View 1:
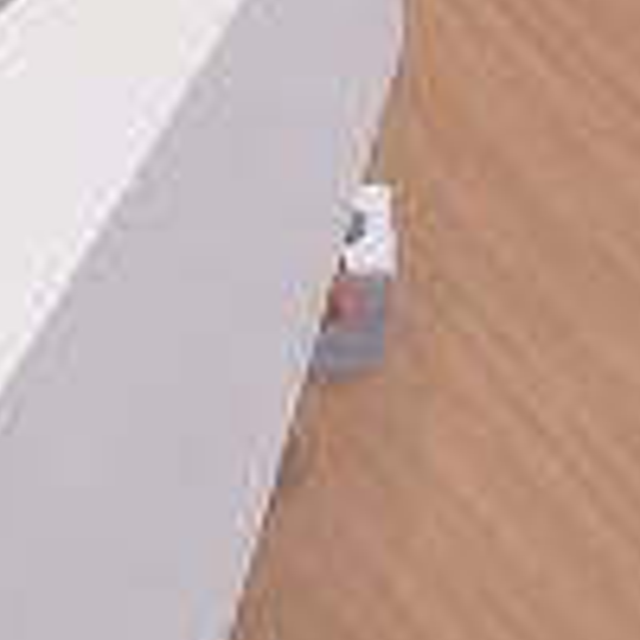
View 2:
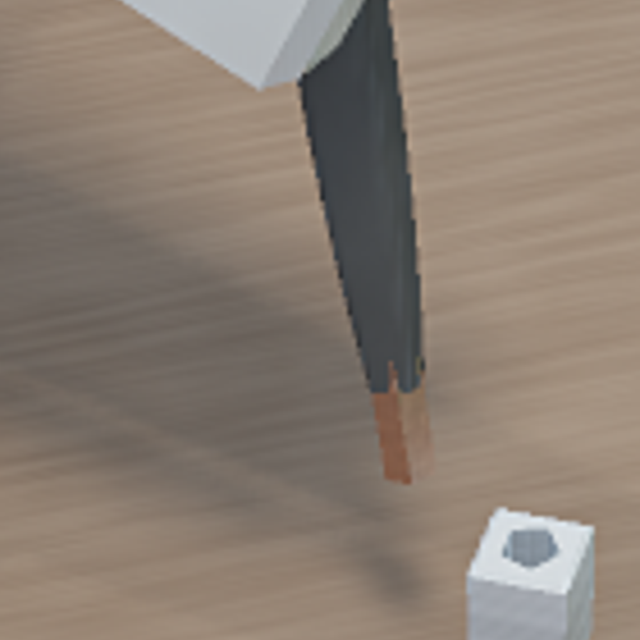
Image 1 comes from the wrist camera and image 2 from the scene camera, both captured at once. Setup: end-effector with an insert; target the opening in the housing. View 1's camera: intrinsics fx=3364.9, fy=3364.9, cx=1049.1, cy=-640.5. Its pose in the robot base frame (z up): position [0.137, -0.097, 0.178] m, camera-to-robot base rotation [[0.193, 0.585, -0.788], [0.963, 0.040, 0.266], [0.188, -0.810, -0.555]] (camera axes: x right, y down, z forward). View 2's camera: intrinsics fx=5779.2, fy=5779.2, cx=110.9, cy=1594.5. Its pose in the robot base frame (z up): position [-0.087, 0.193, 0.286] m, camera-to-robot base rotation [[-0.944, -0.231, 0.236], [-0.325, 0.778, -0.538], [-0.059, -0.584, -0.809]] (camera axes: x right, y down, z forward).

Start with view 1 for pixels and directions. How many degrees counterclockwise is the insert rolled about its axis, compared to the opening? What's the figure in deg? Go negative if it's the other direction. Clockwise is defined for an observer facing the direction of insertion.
1

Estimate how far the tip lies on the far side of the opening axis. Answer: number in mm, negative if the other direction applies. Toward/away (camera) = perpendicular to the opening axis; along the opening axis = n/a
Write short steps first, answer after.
View 1: tip at (325, 301), opening at (337, 224)
View 2: tip at (411, 473), opening at (530, 547)
Let g be the gap along the axis, d the offset away from view 1's camera, and s the offset to the right in view 1
s ≈ -0.2 mm
In view 1 it looks -4.4 mm out along the axis: 0.65 g + 0.76 d = -4.4
In view 2 it looks 5.0 mm out along the axis: 0.72 g - 0.27 d - 0.64 s = 5.0
Solving: g = 3.5 mm, d = -8.8 mm
=> -8.8

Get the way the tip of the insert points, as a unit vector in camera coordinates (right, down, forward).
[0.00, 0.66, 0.75]

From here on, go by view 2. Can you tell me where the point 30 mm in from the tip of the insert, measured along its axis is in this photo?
(344, 55)

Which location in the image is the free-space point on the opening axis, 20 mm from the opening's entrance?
(530, 321)

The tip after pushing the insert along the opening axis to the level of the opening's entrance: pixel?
(412, 511)

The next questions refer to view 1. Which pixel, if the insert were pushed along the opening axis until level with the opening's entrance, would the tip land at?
(321, 339)
